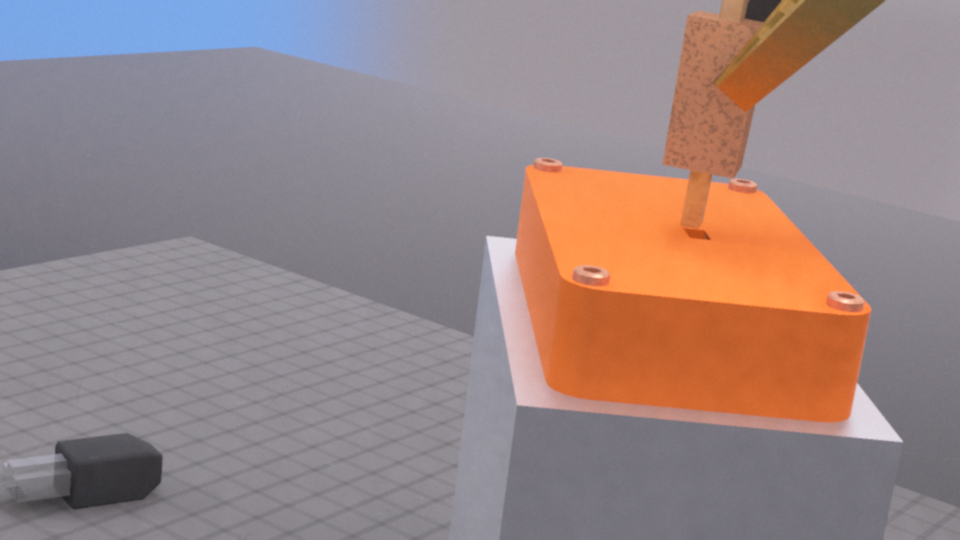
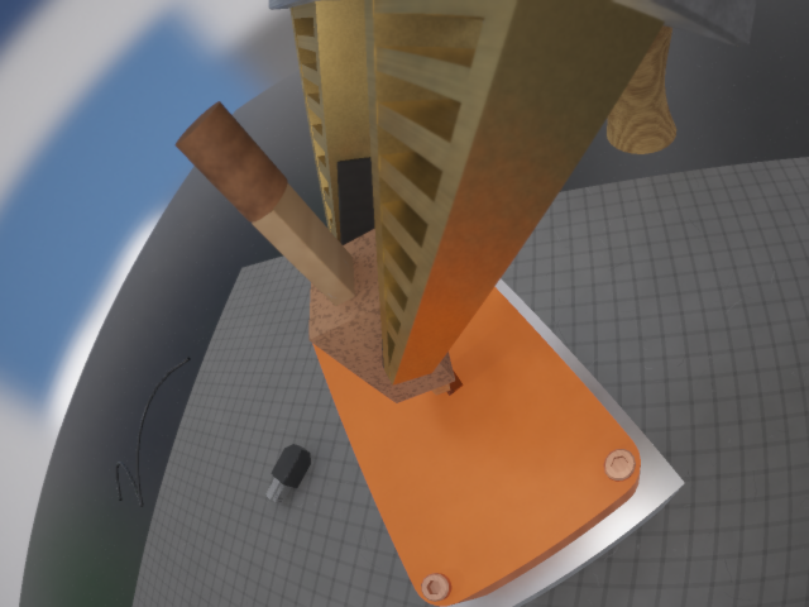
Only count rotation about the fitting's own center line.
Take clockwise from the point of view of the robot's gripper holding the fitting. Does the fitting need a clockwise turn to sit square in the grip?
No
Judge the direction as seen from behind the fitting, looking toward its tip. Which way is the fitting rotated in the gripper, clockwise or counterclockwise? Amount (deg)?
Clockwise, 17 degrees
